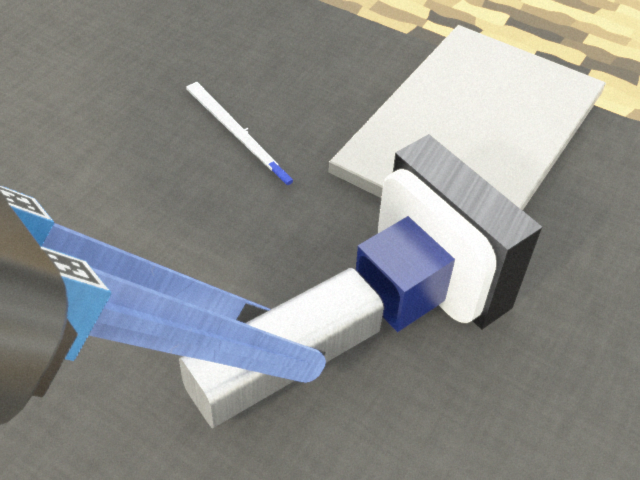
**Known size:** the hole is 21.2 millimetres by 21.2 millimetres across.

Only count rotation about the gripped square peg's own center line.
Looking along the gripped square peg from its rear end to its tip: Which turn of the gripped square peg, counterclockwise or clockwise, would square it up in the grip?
Counterclockwise
